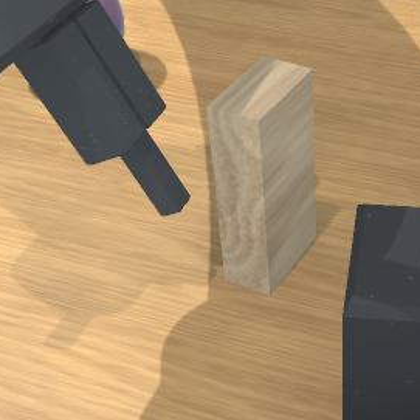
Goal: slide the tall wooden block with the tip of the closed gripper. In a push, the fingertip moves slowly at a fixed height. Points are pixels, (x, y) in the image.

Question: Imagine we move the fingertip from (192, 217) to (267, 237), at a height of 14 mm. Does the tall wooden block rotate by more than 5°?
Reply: Yes.
